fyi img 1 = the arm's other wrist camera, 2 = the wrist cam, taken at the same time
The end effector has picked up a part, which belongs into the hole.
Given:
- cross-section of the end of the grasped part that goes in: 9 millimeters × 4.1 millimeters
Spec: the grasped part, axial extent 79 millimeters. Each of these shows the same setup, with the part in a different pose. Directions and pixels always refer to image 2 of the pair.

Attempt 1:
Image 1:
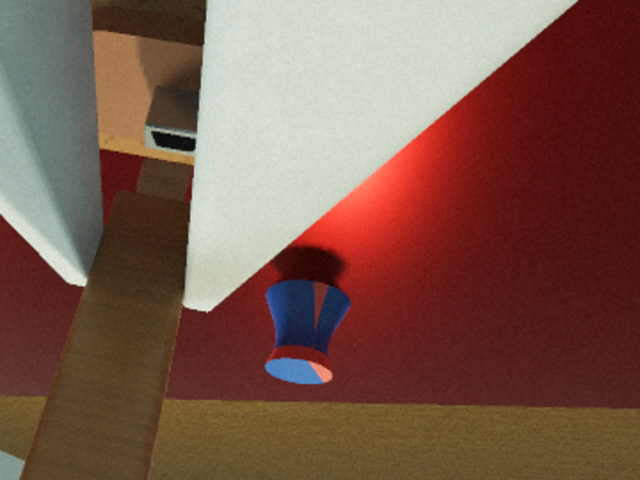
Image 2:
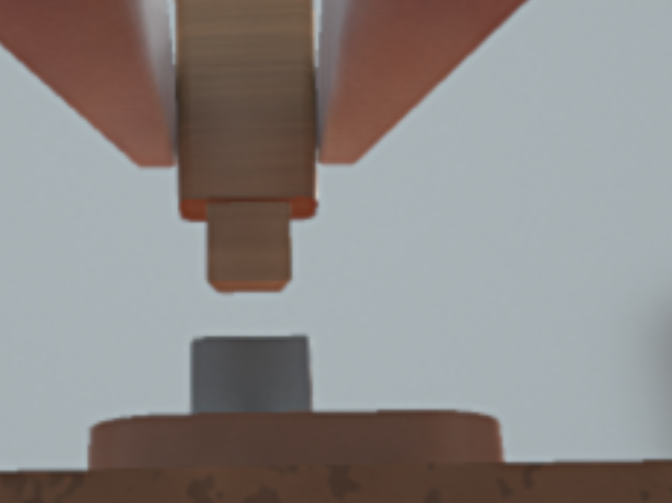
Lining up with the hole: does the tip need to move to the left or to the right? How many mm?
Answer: 0.0 mm

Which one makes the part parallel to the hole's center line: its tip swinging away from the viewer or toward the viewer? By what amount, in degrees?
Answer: 0.0 degrees

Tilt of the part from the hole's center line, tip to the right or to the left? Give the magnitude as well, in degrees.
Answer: 0.0 degrees

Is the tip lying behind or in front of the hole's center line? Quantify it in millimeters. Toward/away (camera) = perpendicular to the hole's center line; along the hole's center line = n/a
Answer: 0.0 mm

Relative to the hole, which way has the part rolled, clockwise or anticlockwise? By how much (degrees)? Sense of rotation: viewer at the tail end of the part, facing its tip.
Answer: 0.0 degrees

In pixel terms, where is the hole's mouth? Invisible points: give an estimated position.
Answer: (250, 344)

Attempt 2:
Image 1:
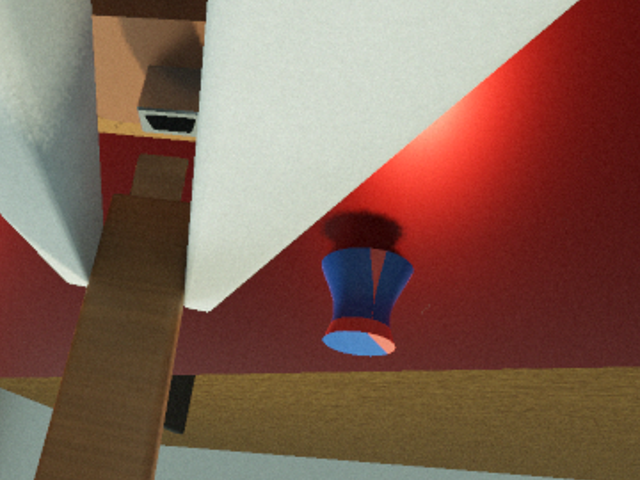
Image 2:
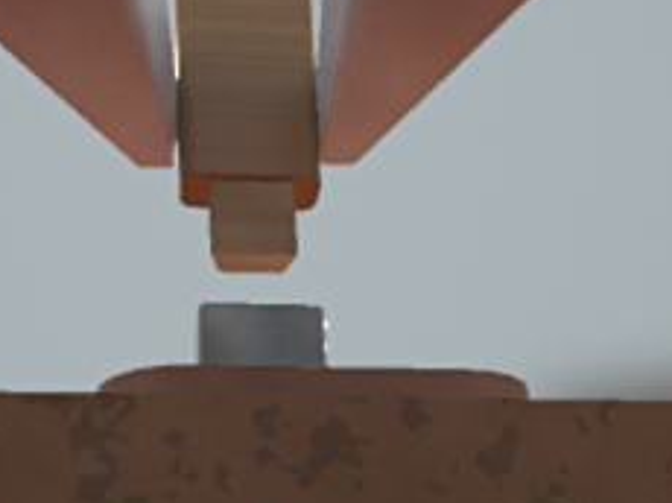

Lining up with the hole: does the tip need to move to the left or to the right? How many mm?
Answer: 0.3 mm right

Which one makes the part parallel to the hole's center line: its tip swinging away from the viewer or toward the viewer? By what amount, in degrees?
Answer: 6.3 degrees away

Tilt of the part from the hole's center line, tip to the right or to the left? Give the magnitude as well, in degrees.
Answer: 0.6 degrees right

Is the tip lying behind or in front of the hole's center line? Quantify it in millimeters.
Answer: 2.2 mm behind

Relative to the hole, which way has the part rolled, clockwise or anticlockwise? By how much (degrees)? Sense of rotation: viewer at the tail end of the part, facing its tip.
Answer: 0.5 degrees clockwise

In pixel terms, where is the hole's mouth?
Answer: (257, 315)
